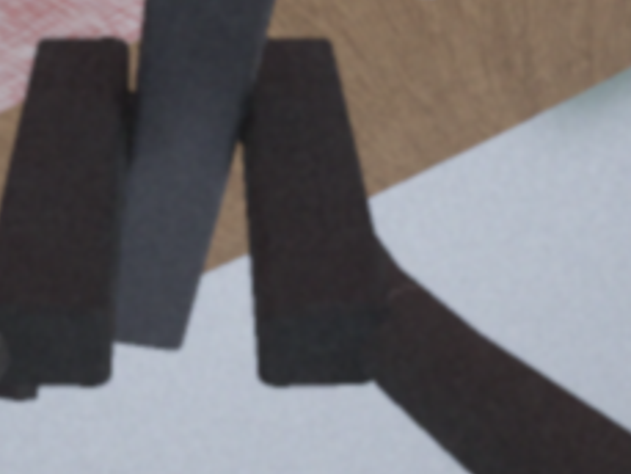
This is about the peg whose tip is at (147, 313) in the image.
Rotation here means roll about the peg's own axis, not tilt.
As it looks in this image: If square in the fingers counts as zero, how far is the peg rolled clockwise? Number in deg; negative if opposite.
6
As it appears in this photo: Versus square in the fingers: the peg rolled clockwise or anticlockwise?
clockwise
